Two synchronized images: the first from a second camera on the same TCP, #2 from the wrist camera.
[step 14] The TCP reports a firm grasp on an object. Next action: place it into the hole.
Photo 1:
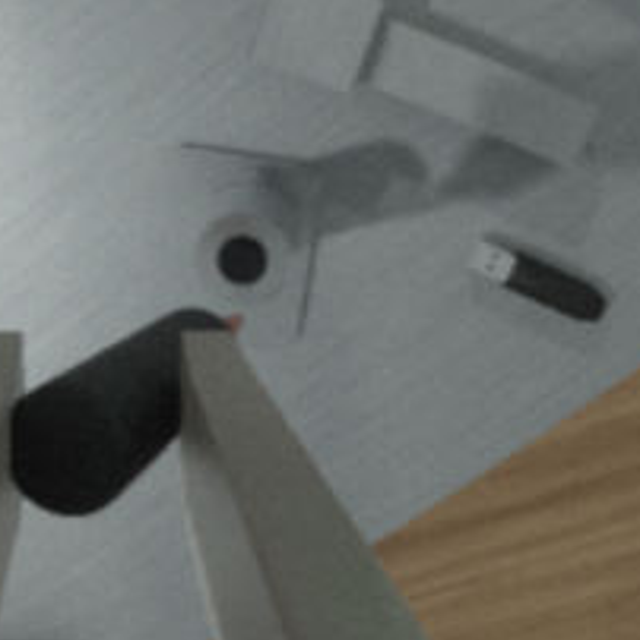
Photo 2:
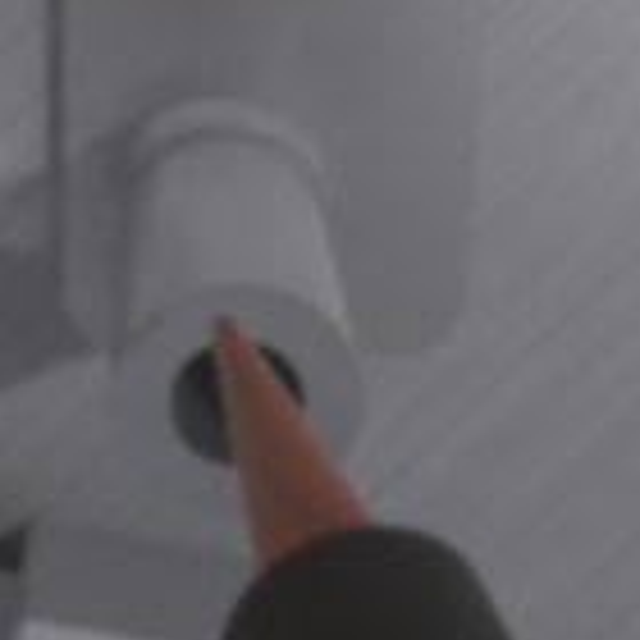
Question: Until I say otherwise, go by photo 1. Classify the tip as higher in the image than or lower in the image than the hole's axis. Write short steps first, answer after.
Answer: Tip at [240, 317], hole at [242, 260]
Gap along the axis ≈ 10.0 mm
Pushed straight in, it lands at [243, 306]
Its miss has a component of 45.7 px down in the image
Scale that way ≈ 4.05 px/mm
Offset = 45.7 / 4.05 = 11.3 mm
Answer: Lower
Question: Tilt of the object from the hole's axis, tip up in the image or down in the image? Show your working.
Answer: Tip at [240, 317]
50 mm back along its center line: [189, 356]
If it were straight, that would be at [225, 388]
The difference has a component of 28.6 px up in the image
At about 5.04 px/mm, that's 28.6 / 5.04 = 5.7 mm
Its rear end leans asin(5.7 / 50) = 7° that way, so its tip points down in the image
Answer: Down
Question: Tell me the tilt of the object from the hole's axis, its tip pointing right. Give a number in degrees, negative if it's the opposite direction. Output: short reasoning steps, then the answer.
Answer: Tip at [240, 317]
50 mm back along its center line: [189, 356]
If it were straight, that would be at [225, 388]
The difference has a component of 36.6 px left
At about 5.33 px/mm, that's 36.6 / 5.33 = 6.9 mm
Its rear end leans asin(6.9 / 50) = 8° that way, so its tip points right
Answer: 8
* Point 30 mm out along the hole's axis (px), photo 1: [234, 291]
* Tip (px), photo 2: [224, 325]
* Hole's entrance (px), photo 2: [237, 403]
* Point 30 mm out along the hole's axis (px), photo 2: [252, 550]
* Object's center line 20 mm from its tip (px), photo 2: [271, 439]
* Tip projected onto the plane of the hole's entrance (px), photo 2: [220, 287]
